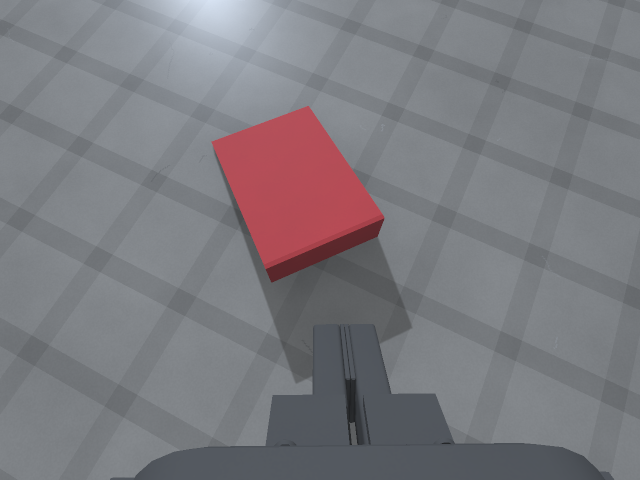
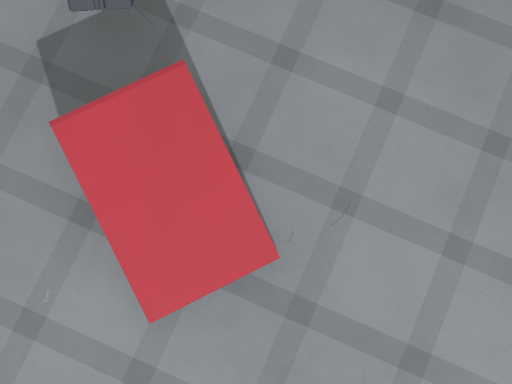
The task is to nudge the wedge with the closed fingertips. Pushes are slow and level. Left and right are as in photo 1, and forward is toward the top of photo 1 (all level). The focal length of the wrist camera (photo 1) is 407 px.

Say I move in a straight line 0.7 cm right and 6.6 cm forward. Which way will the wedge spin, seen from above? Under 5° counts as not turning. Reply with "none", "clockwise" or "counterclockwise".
counterclockwise

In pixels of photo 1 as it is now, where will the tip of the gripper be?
(355, 189)
